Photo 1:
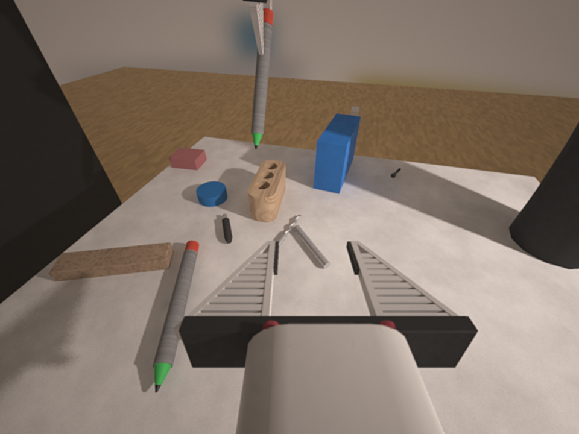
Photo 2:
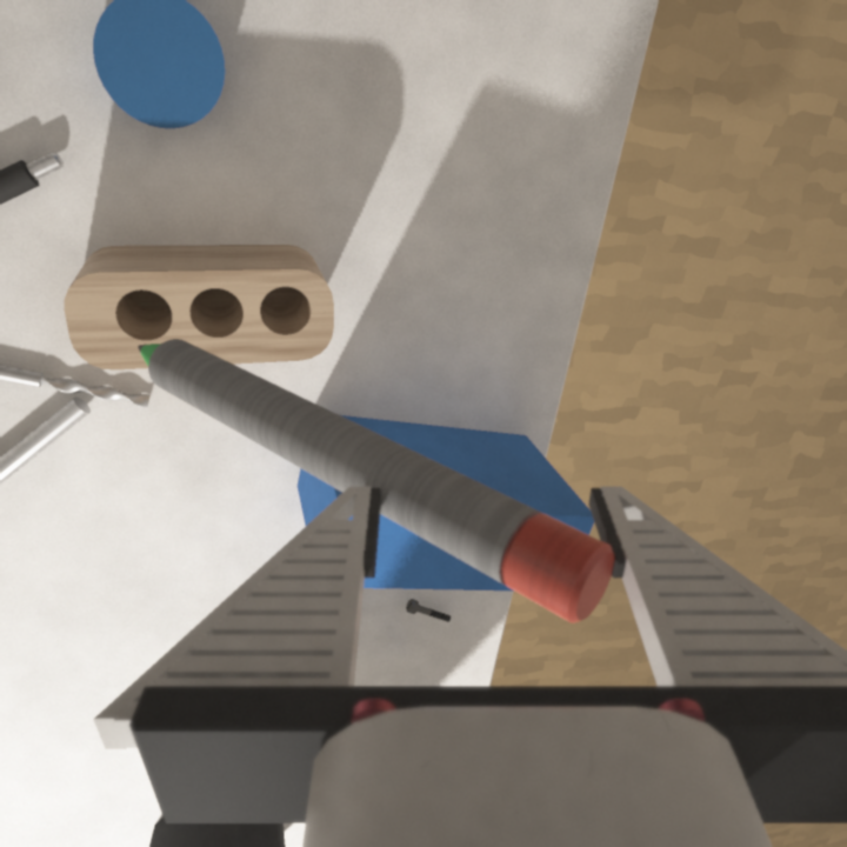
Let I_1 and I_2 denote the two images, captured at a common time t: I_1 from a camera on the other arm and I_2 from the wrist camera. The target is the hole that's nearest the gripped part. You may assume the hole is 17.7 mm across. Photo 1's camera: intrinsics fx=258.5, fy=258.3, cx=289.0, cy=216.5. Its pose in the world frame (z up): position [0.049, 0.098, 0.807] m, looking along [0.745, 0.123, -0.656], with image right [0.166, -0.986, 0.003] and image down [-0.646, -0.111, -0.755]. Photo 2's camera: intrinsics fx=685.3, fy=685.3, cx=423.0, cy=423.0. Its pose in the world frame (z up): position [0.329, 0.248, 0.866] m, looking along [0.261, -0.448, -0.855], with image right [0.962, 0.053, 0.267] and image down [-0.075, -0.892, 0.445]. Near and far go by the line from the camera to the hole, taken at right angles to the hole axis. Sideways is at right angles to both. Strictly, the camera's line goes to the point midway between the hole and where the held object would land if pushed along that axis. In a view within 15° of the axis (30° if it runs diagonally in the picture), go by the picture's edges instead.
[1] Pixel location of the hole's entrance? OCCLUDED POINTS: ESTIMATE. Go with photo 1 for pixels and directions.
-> (262, 185)
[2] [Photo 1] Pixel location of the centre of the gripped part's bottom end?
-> (255, 149)
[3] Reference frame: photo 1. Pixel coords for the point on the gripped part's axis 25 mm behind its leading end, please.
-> (257, 126)
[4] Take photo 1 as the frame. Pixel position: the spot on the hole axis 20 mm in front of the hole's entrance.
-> (261, 170)
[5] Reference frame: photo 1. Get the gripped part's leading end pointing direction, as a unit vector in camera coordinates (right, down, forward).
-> [-0.10, 0.99, 0.14]
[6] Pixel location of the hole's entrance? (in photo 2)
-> (144, 315)
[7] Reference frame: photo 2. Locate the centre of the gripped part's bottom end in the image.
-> (140, 347)
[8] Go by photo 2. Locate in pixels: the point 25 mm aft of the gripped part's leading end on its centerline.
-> (191, 374)
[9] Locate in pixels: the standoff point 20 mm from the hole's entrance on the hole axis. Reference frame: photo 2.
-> (139, 335)
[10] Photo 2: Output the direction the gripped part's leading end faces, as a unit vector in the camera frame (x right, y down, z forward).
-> [-0.75, -0.34, 0.56]
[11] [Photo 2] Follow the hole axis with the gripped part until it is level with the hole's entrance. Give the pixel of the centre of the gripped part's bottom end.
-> (151, 299)
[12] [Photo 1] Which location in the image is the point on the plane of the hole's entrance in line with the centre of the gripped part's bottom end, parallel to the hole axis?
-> (258, 183)
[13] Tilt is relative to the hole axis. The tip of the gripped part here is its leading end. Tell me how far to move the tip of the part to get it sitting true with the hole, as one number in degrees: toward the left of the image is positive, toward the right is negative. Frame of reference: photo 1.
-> -10°
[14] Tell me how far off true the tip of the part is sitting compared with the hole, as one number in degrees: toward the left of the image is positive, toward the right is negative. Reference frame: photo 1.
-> 10°
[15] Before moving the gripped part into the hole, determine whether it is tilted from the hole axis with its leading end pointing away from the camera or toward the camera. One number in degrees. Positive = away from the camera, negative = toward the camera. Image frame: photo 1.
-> -32
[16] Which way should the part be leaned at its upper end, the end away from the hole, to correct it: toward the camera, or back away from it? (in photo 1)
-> Toward the camera
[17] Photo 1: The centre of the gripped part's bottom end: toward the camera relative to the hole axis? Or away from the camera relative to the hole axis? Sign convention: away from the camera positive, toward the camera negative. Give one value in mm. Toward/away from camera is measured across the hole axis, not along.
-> 4.5
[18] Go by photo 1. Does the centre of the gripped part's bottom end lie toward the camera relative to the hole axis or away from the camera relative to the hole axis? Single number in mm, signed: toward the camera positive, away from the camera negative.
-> -4.5
